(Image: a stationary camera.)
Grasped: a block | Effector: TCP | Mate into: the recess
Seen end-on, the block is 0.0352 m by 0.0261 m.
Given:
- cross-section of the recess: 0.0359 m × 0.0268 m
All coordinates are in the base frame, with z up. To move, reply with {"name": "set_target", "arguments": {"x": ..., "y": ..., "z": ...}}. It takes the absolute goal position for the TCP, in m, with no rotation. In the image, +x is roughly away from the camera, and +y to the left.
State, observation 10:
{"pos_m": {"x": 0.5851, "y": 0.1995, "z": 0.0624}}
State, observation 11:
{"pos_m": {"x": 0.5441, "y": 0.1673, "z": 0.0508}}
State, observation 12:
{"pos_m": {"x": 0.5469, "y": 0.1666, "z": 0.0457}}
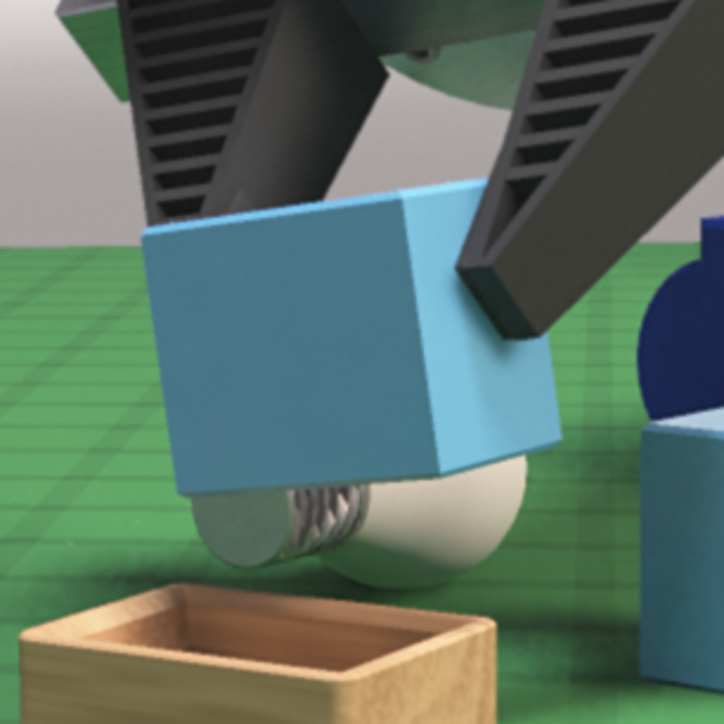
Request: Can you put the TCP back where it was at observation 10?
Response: {"name": "set_target", "arguments": {"x": 0.5851, "y": 0.1995, "z": 0.0624}}
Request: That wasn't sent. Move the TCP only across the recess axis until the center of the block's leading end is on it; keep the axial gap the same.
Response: {"name": "set_target", "arguments": {"x": 0.5347, "y": 0.1801, "z": 0.0457}}
